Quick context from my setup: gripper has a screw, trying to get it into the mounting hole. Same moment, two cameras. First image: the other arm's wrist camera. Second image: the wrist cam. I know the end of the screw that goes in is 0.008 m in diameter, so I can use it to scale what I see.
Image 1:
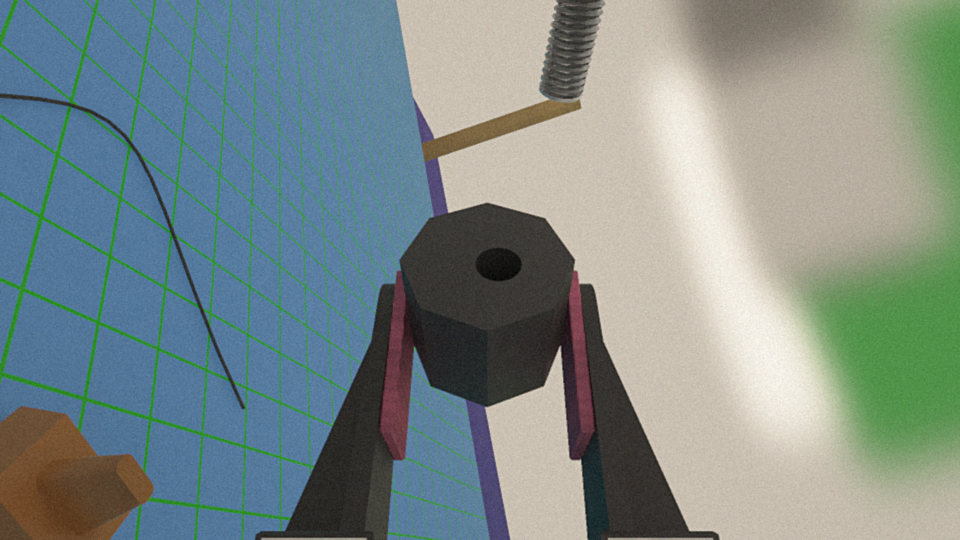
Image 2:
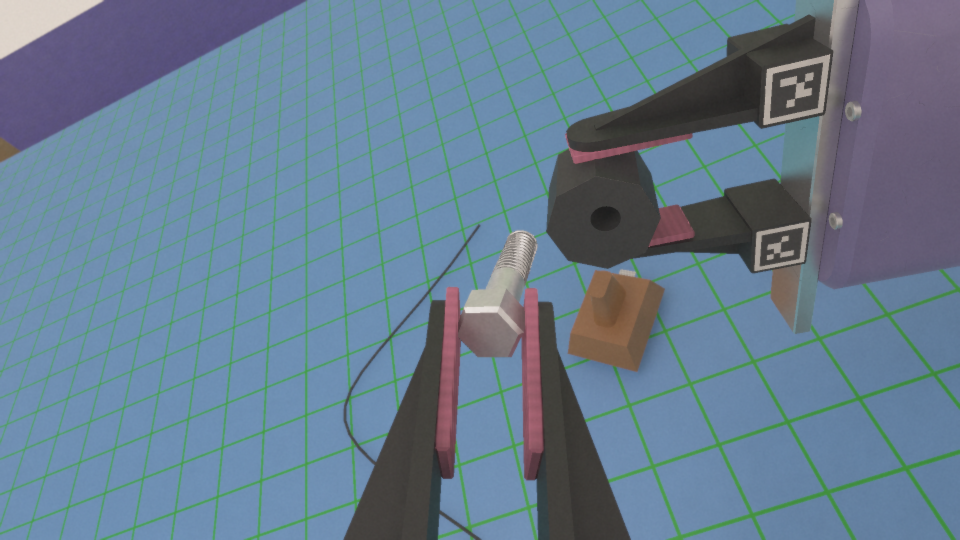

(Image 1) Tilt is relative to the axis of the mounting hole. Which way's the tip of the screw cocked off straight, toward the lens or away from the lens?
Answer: Toward
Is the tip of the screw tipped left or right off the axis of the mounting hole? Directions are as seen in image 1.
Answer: Left
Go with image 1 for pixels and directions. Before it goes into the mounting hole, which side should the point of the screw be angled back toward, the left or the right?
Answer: It should be angled back toward the right.
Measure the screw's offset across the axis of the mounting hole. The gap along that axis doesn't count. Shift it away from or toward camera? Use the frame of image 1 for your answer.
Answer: Toward
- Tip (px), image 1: (560, 93)
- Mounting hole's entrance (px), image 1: (498, 264)
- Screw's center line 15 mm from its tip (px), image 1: (579, 3)
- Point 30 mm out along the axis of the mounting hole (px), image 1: (501, 118)
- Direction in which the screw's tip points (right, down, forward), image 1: [-0.13, 0.75, 0.65]
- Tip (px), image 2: (522, 243)
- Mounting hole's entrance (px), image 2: (605, 218)
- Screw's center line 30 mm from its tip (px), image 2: (494, 316)
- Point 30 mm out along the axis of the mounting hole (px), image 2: (611, 288)
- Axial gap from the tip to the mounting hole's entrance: 22.3 mm
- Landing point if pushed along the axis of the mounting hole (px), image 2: (527, 196)
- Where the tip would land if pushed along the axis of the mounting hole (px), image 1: (549, 192)
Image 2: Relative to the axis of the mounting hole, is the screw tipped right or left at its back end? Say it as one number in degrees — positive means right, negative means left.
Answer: -7
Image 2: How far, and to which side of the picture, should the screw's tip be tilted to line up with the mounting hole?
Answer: 7° to the left
